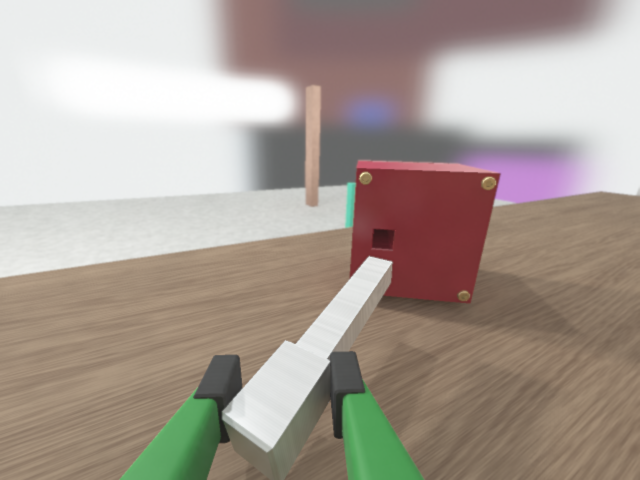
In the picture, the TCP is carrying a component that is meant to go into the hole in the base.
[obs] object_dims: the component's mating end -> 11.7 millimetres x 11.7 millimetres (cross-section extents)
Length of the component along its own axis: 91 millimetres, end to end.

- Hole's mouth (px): [383, 239]
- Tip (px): [379, 269]
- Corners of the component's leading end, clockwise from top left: [368, 256], [392, 261], [390, 282], [368, 276]
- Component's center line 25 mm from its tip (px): [358, 298]
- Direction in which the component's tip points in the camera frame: [0.52, -0.42, 0.75]
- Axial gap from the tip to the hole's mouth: 33.3 mm
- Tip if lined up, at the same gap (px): [387, 262]
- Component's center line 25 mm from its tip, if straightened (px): [383, 295]
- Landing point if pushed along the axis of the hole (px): [376, 246]

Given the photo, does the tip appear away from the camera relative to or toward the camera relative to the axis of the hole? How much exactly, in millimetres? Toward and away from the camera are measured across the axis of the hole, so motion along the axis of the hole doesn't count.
3.3 mm away

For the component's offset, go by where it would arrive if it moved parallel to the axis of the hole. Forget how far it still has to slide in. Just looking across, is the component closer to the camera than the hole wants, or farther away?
farther away

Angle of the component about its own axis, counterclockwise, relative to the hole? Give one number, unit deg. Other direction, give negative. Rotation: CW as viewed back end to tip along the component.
1.8

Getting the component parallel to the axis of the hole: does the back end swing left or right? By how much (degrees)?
24.5° right

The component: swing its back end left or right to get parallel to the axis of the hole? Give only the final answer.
Right

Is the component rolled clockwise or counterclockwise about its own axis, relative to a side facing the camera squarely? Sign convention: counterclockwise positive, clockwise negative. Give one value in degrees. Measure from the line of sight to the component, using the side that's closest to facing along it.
26.5

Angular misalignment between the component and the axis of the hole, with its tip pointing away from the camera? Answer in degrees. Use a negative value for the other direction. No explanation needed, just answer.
-3.8

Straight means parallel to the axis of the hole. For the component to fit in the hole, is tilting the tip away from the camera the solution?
Yes
